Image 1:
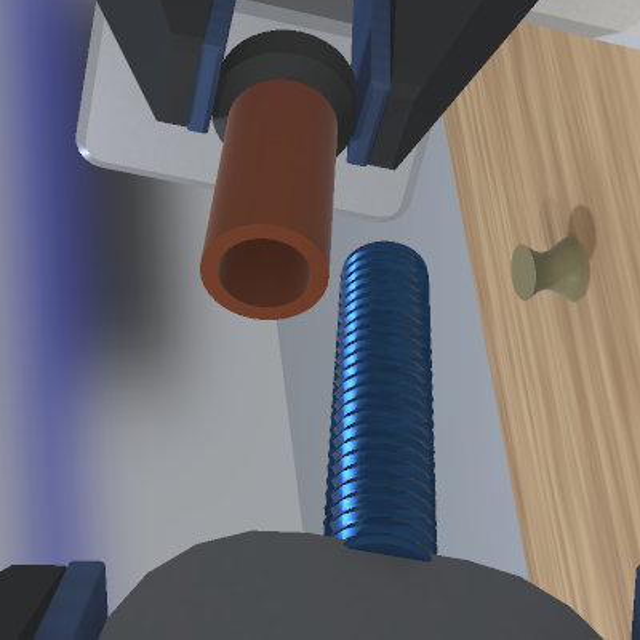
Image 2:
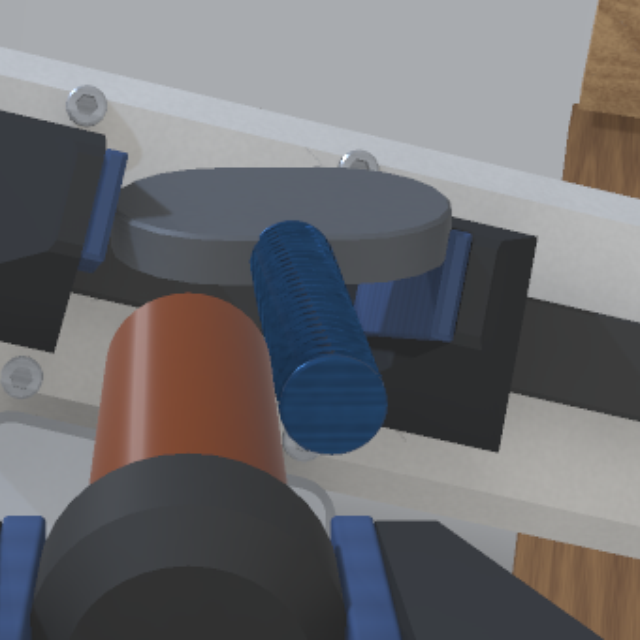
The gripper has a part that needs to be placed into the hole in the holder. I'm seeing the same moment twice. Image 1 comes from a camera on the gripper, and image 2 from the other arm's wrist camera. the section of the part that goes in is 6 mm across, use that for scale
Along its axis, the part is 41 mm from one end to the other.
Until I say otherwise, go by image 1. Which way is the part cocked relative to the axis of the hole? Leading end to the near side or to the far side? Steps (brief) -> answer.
If it were straight, the part would be seen about 42° from end-on
It's seen about 40° from end-on
Its back end leans 42 - 40 = 2° to the near side, so its leading end points to the far side
Answer: far side
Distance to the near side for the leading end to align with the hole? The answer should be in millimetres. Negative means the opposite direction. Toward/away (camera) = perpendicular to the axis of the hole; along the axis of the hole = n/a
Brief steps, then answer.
Image 1: leading end at (384,273), hole at (264,273)
Image 2: leading end at (334,407), hole at (188,369)
Let g be the gap along the axis, d the offset away from image 1's camera, and s the offset to the right in image 1
s ≈ 8.0 mm
In image 1 it looks -1.0 mm out along the axis: 0.67 g + 0.74 d - 0.06 s = -1.0
In image 2 it looks -2.0 mm out along the axis: 0.44 g + 0.88 d - 0.16 s = -2.0
Solving: g = 0.3 mm, d = -1.0 mm
Answer: -1.0
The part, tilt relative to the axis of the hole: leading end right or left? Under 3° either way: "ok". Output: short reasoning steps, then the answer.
Leading end at (384,273)
20 mm back along its center line: (380,517)
If it were straight, that would be at (385,526)
The difference has a component of 6.1 px left
At about 18.87 px/mm, that's 6.1 / 18.87 = 0.3 mm
Its back end leans asin(0.3 / 20) = 1° that way, so its leading end points right
Answer: ok
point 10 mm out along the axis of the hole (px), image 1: (251,385)
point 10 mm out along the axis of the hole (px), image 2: (188,295)
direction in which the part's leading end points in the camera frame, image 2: [0.02, 0.24, -0.97]
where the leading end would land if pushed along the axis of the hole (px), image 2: (334,409)
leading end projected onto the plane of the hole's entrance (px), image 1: (384,270)
